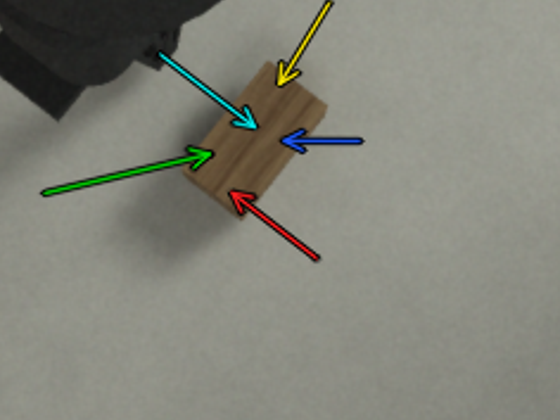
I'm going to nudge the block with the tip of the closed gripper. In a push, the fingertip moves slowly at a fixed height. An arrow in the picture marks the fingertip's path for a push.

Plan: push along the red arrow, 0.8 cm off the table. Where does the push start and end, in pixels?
From (316, 258) to (232, 193)

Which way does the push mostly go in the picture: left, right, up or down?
left

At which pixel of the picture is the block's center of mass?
(254, 141)

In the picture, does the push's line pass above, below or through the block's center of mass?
Below it

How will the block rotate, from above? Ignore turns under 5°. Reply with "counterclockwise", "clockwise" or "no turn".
clockwise
